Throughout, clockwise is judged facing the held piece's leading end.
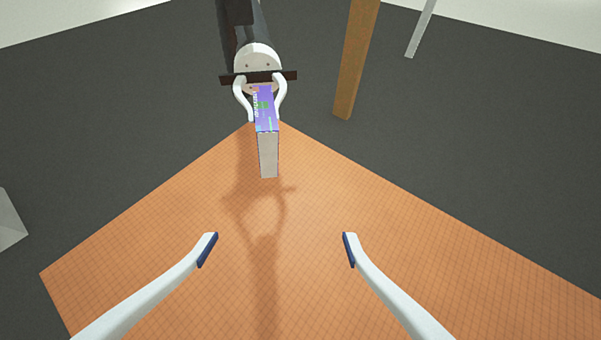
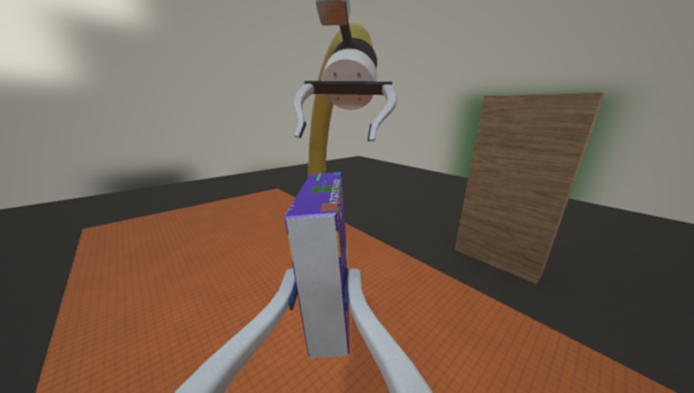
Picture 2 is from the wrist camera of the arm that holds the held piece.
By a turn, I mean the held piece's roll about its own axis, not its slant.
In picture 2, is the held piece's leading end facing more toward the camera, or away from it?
Away

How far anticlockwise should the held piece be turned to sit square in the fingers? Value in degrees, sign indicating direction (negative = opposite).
4
